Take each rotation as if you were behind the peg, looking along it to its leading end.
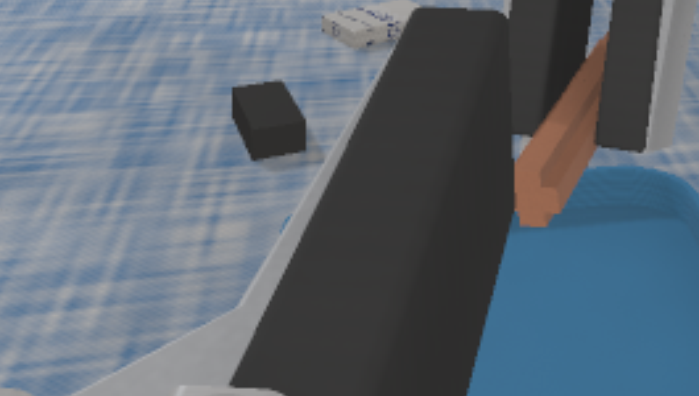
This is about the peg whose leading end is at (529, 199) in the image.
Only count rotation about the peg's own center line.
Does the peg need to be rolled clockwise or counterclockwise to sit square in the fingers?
Counterclockwise
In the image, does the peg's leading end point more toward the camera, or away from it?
Toward
